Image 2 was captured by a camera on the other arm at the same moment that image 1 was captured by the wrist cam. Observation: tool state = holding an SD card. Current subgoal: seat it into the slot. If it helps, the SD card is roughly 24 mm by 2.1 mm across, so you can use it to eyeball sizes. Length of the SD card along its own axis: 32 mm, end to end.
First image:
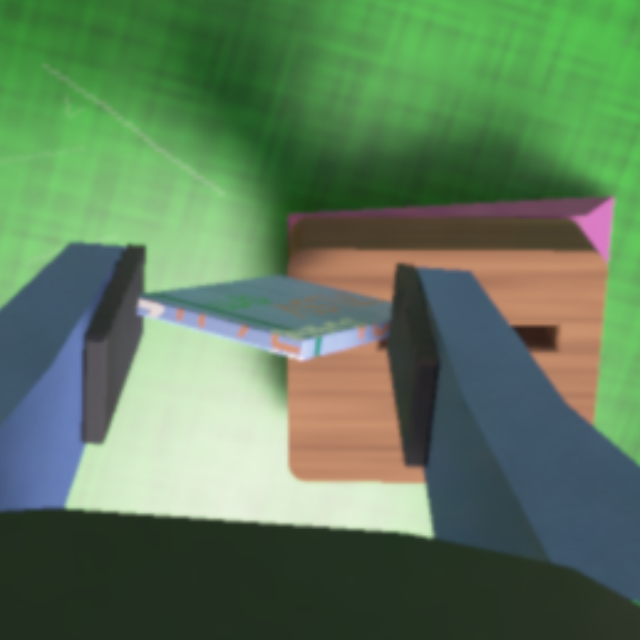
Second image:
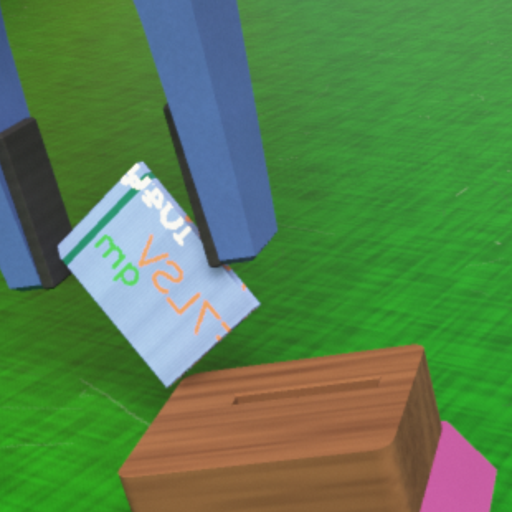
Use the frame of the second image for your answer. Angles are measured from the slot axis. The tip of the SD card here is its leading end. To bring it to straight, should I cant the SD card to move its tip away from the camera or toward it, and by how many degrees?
Tip away from the camera, 26°

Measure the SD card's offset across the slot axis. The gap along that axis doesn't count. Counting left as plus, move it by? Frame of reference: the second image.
-12.8 mm

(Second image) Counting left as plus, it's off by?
12.8 mm

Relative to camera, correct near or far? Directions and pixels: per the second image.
Near

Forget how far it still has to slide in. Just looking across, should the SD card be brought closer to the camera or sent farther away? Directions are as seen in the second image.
closer

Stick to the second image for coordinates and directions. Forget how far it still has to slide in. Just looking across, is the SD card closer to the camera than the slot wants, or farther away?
farther away

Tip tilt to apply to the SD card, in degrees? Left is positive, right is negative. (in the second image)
+23°

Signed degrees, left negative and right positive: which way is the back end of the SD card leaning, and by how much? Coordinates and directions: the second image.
-23°

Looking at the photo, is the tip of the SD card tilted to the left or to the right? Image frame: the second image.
To the right.
